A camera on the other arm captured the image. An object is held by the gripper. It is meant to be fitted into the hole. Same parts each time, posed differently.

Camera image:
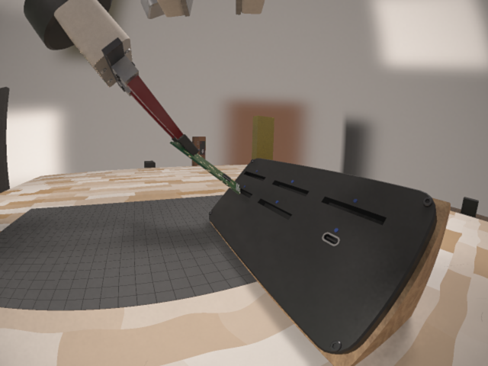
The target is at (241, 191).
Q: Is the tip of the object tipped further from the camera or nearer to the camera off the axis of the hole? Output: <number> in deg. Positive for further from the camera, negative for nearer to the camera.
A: -18

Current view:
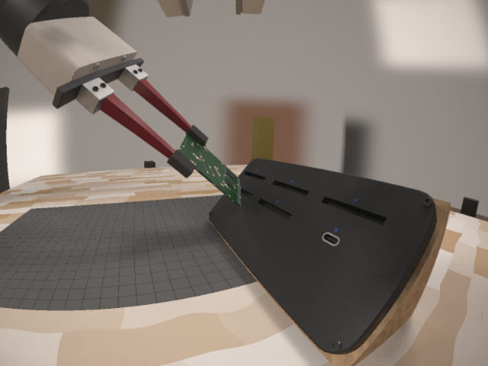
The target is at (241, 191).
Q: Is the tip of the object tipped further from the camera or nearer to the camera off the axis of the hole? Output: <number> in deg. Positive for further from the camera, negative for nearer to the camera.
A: +2

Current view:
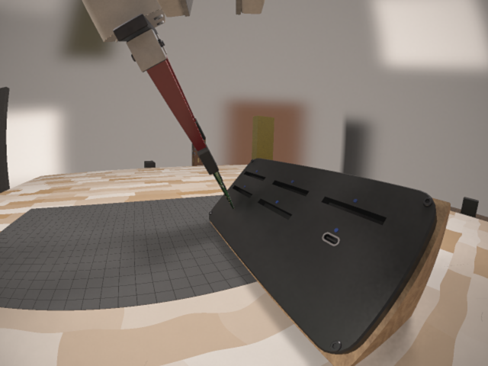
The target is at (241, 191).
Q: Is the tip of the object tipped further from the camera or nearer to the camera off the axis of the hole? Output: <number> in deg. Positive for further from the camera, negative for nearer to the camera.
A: +21
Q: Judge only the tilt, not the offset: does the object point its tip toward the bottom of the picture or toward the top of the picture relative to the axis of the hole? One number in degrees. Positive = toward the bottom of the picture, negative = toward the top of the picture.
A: +16
